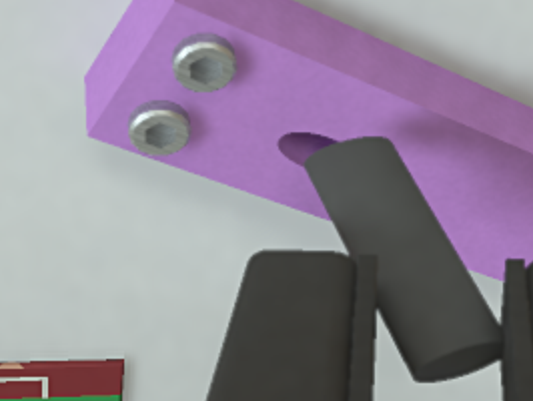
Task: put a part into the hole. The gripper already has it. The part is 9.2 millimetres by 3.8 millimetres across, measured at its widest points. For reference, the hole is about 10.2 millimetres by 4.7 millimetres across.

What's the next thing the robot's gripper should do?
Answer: Swing the part's back end 11° left, pivoting on its tip. Roll it 33° clockwise, as seen from its back end. Move the part 0.27 cm left and 0.58 cm farther from the camera. Then guide it straight in.

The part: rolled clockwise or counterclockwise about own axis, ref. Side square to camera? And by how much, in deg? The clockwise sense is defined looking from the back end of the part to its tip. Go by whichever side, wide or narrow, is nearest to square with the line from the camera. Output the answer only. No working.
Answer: 21° clockwise
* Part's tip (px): [348, 154]
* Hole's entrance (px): [320, 154]
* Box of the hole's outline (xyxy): [277, 132, 362, 175]
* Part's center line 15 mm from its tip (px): [405, 257]
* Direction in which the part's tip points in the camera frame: [-0.39, -0.67, 0.63]
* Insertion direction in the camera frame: [-0.20, -0.72, 0.66]
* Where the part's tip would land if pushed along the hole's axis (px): [337, 107]
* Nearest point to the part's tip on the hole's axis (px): [330, 201]
